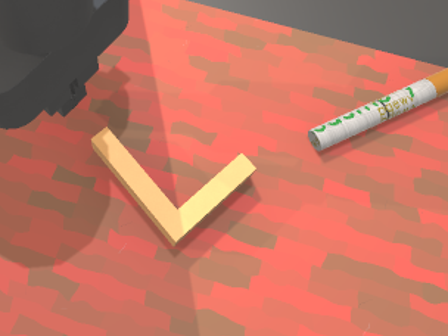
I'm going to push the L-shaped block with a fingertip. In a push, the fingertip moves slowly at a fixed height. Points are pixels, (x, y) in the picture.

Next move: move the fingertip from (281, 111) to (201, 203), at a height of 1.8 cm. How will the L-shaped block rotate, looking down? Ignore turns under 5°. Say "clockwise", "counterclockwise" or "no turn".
clockwise
